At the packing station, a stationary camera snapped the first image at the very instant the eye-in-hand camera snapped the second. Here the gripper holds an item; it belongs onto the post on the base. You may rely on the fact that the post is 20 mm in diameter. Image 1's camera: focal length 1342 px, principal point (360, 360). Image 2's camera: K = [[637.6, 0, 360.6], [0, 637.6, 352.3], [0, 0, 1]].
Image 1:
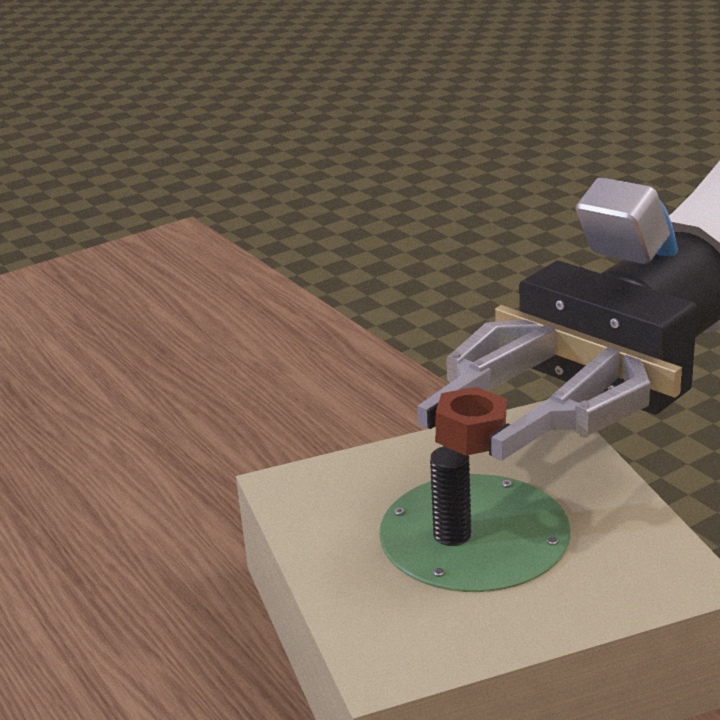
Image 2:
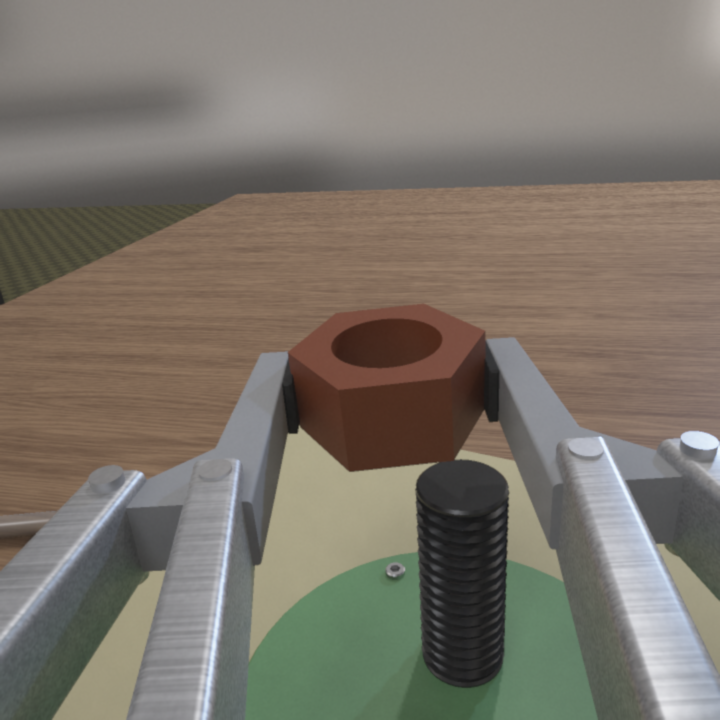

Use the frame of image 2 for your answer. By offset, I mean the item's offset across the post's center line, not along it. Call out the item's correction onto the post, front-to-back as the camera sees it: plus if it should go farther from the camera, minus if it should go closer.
+1.5 mm
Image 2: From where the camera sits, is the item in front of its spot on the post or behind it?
in front
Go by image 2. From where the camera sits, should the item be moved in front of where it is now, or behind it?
behind
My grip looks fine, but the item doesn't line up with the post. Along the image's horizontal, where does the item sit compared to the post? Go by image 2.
To the left of it.
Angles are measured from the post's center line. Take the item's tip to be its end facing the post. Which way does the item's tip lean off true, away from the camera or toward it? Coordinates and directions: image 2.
Away
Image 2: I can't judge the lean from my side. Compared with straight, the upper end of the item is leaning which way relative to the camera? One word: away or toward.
toward
